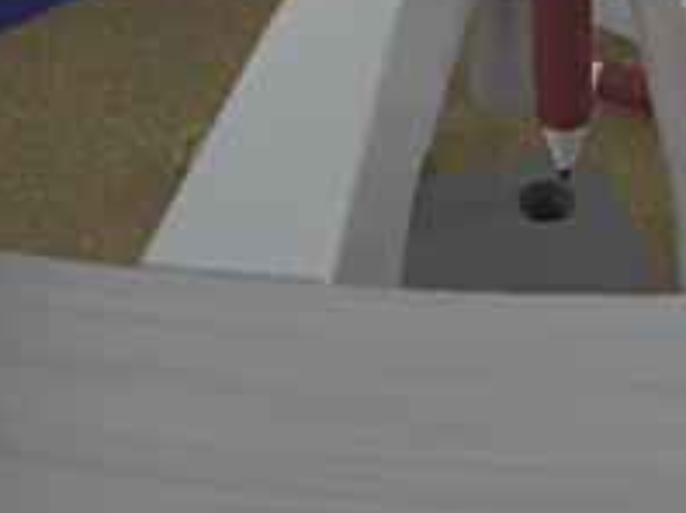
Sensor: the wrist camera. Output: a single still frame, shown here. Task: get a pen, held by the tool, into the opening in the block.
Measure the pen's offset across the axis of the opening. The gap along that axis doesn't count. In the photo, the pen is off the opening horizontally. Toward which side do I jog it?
The left side
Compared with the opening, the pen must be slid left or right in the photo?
Left
